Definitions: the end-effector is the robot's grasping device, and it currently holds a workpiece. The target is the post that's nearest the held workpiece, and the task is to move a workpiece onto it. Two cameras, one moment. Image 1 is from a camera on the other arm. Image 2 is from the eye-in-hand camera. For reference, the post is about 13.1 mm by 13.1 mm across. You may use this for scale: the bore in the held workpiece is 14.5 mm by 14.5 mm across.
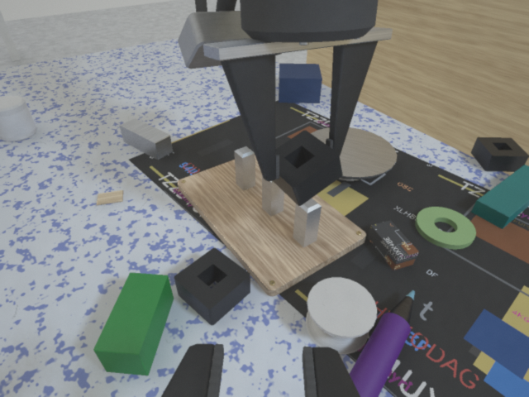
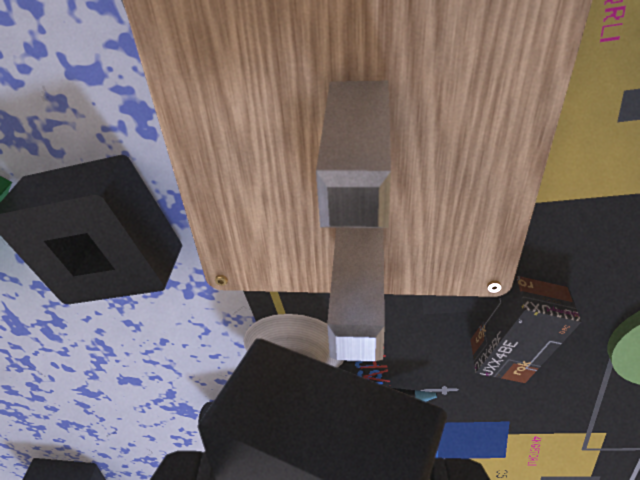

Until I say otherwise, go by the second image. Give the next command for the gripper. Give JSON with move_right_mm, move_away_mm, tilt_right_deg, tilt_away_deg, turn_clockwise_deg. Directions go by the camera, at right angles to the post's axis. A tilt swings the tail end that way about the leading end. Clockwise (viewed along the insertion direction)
{"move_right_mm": 2.1, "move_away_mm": 4.3, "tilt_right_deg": 20, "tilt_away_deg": 0, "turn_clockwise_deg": -4}

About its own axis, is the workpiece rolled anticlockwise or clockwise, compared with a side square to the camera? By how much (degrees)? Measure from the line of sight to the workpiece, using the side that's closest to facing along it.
10 deg anticlockwise
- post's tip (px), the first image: [308, 202]
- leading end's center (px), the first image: [305, 176]
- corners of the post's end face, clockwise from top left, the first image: [299, 201], [309, 196], [317, 203], [308, 208]
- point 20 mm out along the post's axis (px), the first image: [311, 179]
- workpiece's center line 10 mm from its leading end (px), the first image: [302, 166]
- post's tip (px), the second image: [355, 349]
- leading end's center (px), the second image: [342, 422]
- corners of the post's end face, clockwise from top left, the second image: [335, 336], [375, 337], [374, 361], [337, 359]
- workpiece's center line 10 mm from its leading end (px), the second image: [321, 467]
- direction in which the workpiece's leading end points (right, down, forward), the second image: [0.41, -0.62, 0.67]
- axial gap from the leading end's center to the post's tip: 21.0 mm
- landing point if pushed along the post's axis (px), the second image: [347, 337]
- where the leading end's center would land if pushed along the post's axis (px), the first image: [302, 200]
